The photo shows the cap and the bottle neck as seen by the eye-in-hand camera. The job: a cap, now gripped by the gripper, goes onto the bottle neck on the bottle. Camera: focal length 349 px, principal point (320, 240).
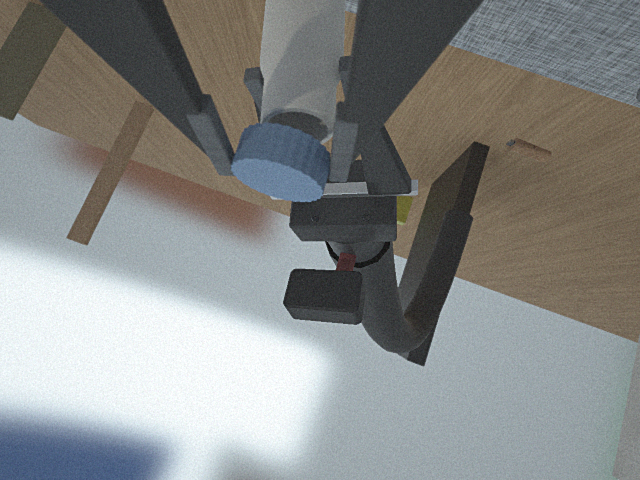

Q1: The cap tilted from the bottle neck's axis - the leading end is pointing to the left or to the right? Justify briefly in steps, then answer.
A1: Leading end at (286, 150)
10 mm back along its center line: (279, 174)
If it were straight, that would be at (285, 174)
The difference has a component of 5.2 px to the left
At about 2.71 px/mm, that's 5.2 / 2.71 = 1.9 mm
Its back end leans asin(1.9 / 10) = 11° that way, so its leading end points to the right
Answer: Right

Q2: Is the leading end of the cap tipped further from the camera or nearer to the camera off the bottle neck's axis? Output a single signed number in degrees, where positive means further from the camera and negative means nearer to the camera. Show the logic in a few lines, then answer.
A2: If it were straight, the cap would be seen about 62° from end-on
It's seen about 64° from end-on
Its back end leans 64 - 62 = 2° further from the camera, so its leading end points nearer to the camera
Answer: -2

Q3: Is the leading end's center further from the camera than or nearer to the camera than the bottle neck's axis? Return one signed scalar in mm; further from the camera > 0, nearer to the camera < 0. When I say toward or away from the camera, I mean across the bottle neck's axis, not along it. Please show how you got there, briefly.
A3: Leading end at (286, 150), bottle neck at (297, 129)
Gap along the axis ≈ 8.1 mm
Pushed straight on, it lands at (288, 131)
Its miss has a component of 2.2 px further from the camera
Scale that way ≈ 1.41 px/mm
Offset = 2.2 / 1.41 = 1.6 mm
Answer: 1.6

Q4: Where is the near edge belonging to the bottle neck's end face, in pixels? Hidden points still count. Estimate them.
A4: (299, 108)

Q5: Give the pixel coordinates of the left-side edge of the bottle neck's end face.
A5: (261, 126)

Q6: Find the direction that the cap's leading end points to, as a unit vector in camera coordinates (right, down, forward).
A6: [0.23, -0.94, 0.24]

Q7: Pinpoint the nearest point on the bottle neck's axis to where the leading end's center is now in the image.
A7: (296, 149)
